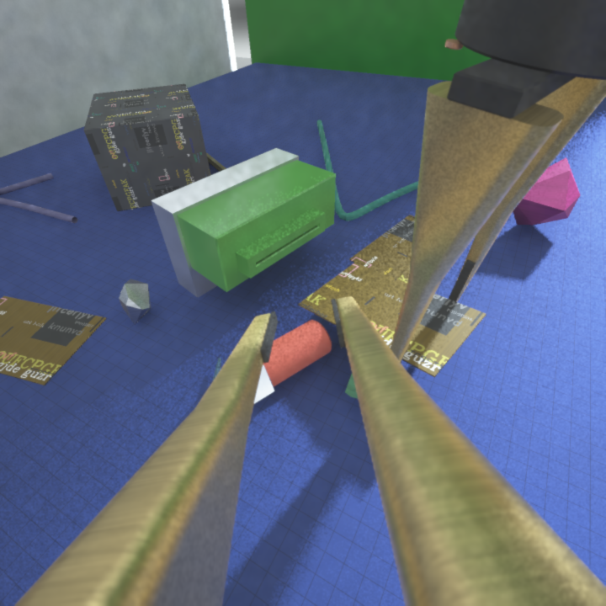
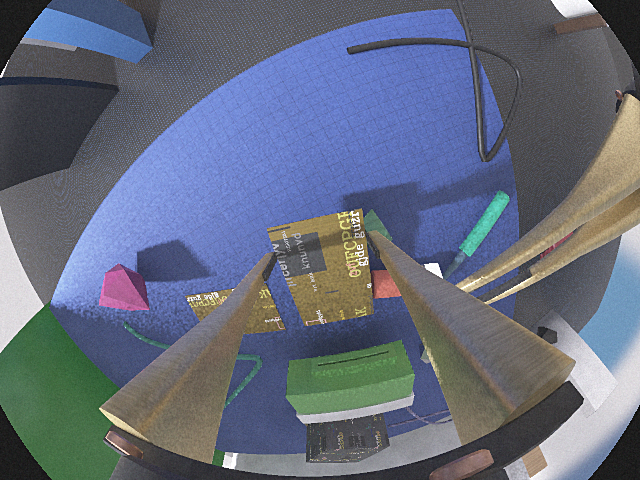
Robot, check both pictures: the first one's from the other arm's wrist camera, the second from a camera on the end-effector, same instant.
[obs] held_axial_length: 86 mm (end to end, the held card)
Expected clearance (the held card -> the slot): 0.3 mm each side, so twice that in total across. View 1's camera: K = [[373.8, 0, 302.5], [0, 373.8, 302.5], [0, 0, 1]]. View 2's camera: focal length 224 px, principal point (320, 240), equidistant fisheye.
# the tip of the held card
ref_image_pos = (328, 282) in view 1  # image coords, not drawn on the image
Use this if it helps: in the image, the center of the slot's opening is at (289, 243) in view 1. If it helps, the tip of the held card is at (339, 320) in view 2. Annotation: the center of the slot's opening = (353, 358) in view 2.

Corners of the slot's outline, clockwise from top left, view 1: (257, 262), (318, 224), (318, 227), (257, 264)
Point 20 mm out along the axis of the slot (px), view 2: (349, 343)
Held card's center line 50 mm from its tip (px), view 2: (326, 270)
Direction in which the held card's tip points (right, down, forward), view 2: [0.21, 0.85, 0.48]
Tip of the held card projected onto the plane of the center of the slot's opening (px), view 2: (344, 342)
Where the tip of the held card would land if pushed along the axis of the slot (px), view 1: (296, 264)
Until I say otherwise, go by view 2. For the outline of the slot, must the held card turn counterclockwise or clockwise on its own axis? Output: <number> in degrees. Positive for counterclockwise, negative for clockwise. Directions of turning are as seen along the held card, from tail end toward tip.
1
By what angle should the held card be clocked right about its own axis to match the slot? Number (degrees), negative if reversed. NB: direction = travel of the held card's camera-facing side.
1
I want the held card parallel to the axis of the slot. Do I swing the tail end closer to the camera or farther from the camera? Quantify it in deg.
Farther, 6 degrees
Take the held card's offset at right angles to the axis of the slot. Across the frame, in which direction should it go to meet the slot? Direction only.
right
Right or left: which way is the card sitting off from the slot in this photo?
left
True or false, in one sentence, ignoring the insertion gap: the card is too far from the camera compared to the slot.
True, it is too far from the camera.
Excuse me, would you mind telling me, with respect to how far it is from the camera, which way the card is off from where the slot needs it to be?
Too far from the camera
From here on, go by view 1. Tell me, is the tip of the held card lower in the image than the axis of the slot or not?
Yes
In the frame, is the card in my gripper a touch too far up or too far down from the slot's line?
down
